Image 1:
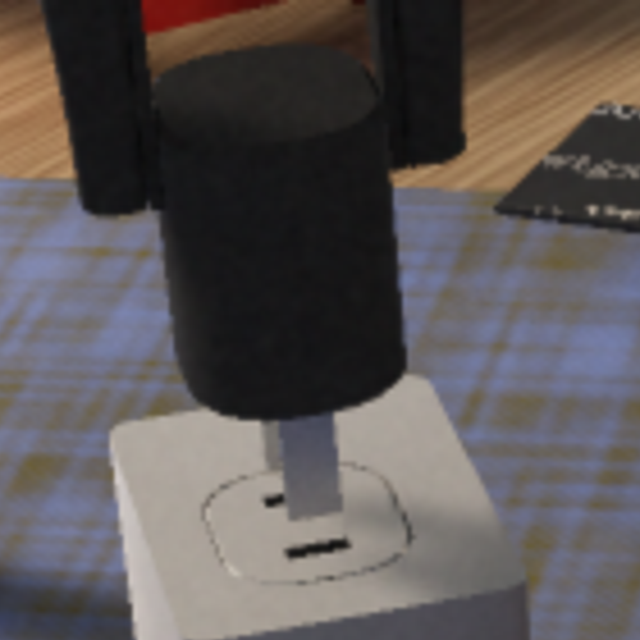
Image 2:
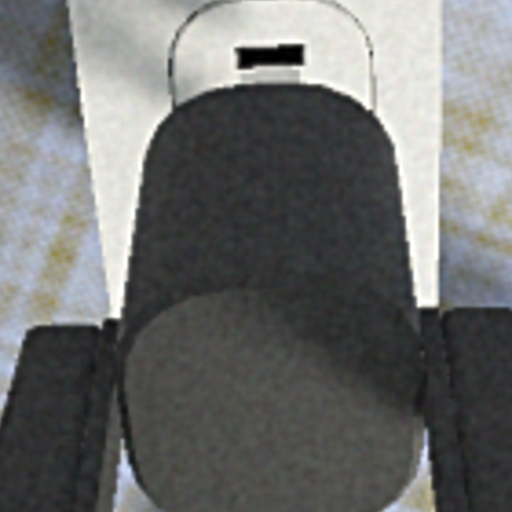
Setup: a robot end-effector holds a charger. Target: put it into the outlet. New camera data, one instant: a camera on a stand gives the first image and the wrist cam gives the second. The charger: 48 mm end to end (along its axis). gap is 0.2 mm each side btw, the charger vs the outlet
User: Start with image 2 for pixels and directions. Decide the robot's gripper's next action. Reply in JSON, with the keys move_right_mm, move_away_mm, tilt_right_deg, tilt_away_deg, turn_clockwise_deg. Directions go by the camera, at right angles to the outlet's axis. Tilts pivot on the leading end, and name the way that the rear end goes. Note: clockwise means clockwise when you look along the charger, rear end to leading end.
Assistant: {"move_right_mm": 0.0, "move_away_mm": 0.0, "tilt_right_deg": 0, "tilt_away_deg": 0, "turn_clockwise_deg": 0}
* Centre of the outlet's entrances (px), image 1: [306, 522]
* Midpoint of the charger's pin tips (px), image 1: [303, 490]
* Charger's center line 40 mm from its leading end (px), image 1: [270, 159]
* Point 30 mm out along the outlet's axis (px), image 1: [282, 281]
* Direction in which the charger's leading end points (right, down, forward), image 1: [0.07, 0.80, 0.59]
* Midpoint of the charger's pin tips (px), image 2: [273, 126]
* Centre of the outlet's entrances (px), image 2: [273, 108]
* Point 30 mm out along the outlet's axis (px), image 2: [272, 264]
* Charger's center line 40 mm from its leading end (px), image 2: [272, 363]
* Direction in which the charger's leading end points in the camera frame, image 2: [-0.01, -0.61, 0.79]
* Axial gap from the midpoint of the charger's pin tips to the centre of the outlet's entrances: 4.1 mm
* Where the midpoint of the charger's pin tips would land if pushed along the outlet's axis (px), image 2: [273, 108]
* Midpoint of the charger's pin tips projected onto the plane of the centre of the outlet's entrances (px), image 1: [307, 522]
